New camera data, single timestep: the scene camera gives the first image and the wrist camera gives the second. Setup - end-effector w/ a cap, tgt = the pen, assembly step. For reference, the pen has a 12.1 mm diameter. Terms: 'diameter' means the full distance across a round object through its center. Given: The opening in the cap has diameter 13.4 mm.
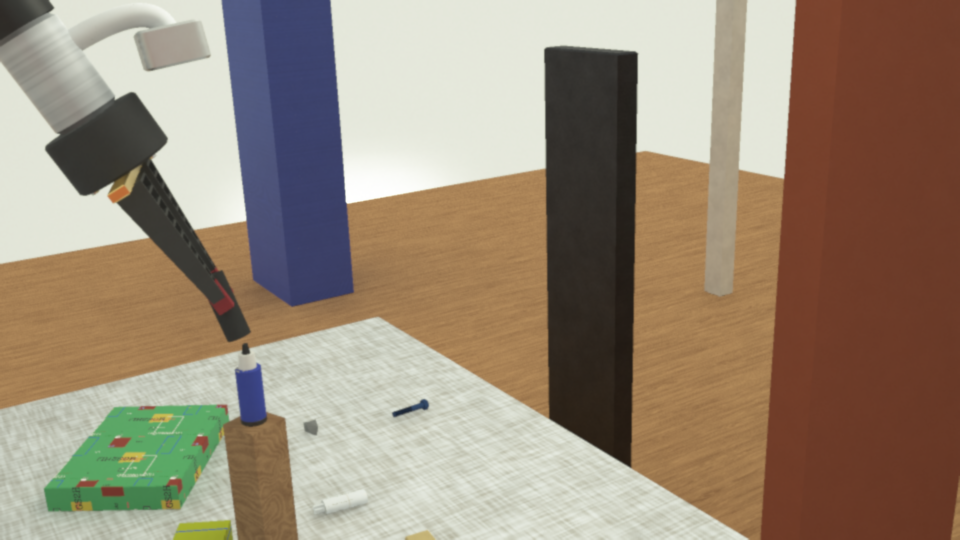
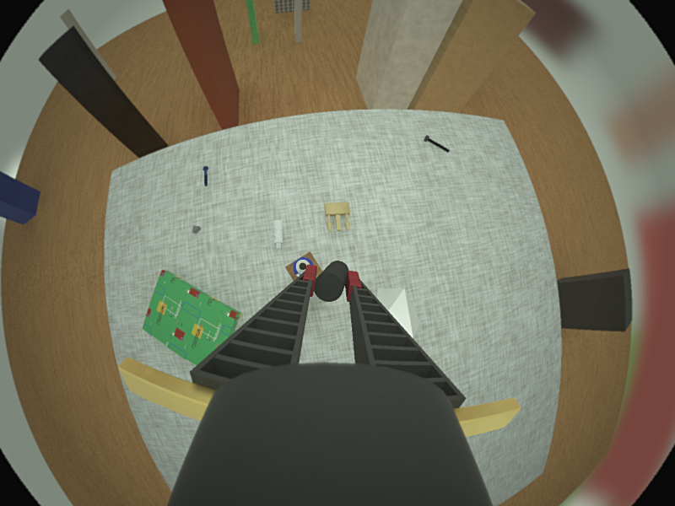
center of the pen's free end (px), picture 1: [245, 344]
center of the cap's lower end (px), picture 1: [239, 336]
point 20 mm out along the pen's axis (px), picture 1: [241, 316]
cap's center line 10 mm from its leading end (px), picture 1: [233, 323]
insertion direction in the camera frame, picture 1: [0.04, 0.95, 0.31]
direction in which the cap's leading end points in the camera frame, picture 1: [0.37, 0.91, 0.20]
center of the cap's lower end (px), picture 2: [337, 271]
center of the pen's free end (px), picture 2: [302, 265]
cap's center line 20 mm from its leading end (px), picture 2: [334, 277]
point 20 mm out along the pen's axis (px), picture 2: [300, 262]
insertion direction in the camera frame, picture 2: [-0.09, 0.15, 0.98]
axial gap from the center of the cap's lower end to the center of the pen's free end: 15.6 mm
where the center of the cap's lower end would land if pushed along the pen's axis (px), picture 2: [335, 273]
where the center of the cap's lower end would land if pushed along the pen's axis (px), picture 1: [242, 359]

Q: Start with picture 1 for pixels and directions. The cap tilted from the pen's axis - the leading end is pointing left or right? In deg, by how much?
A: 17 degrees right

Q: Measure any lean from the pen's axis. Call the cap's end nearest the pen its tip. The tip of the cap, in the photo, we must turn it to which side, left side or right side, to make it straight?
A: left

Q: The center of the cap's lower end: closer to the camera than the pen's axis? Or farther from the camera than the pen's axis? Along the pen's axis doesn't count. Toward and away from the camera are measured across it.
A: closer

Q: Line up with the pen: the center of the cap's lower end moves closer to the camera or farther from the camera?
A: farther

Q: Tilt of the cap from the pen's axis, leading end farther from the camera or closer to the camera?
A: closer

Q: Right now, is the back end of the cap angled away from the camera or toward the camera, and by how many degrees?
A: Away from the camera, 10 degrees
